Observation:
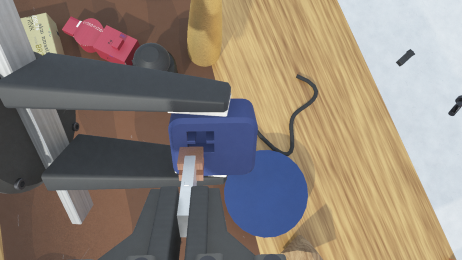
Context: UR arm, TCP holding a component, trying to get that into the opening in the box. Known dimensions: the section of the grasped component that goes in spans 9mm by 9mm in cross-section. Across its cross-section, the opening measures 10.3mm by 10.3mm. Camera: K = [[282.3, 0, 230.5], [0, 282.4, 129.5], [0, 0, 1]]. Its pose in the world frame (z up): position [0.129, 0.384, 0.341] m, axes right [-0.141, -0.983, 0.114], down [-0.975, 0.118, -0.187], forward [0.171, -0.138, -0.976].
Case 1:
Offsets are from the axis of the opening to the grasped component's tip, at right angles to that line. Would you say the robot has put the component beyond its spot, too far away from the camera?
Yes
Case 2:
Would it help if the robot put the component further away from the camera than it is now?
No
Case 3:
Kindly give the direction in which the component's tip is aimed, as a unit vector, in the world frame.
[0.73, -0.14, -0.66]
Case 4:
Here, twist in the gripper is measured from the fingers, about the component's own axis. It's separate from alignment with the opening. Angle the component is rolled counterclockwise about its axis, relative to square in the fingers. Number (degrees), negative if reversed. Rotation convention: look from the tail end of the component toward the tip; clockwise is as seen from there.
0
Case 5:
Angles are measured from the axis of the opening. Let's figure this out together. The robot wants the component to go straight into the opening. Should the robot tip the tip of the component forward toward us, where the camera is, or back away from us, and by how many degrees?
Back away from us, 2 degrees.
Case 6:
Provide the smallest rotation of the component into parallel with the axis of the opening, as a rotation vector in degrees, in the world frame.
[1, 2, 1]
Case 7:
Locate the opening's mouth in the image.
(200, 142)
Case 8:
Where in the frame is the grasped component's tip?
(192, 154)
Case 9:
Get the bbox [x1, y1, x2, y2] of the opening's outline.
[186, 131, 214, 153]
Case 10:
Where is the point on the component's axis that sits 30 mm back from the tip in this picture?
(185, 220)
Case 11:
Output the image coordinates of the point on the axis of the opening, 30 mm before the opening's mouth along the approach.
(197, 203)
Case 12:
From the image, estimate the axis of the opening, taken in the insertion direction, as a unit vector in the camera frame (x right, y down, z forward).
[-0.06, -0.58, 0.82]
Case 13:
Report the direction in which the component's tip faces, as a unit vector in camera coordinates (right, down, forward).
[-0.04, -0.61, 0.79]
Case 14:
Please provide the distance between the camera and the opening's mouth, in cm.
11.0 cm
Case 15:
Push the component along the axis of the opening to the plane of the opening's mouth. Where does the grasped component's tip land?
(192, 153)
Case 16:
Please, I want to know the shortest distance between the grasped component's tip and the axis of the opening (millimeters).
6.3 mm
